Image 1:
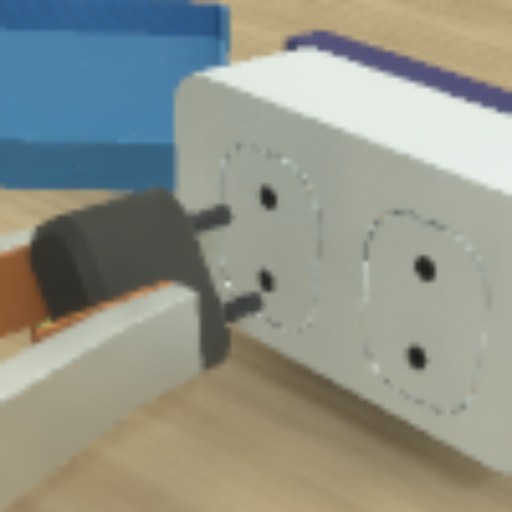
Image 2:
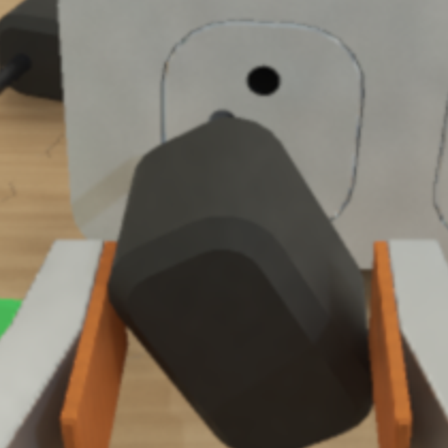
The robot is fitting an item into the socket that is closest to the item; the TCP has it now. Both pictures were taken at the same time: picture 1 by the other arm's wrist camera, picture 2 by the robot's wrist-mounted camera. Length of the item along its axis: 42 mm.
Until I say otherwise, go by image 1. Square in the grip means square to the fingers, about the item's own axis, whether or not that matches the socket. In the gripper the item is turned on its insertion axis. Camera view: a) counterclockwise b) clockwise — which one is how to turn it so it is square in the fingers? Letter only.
b
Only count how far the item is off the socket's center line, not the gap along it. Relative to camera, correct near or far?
Near
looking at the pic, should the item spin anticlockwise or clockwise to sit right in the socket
clockwise
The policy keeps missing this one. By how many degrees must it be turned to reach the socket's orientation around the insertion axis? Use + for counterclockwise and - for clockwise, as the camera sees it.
-31.6°
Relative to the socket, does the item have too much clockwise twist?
No.
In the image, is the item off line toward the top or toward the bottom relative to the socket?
Toward the bottom
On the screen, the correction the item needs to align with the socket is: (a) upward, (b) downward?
(a) upward
